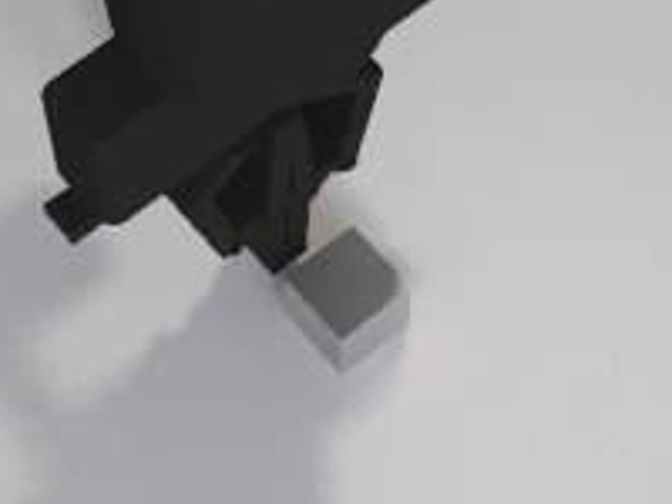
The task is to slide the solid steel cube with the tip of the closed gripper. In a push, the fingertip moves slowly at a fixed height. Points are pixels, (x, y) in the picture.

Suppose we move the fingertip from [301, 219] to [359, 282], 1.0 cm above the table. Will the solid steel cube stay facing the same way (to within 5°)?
No.
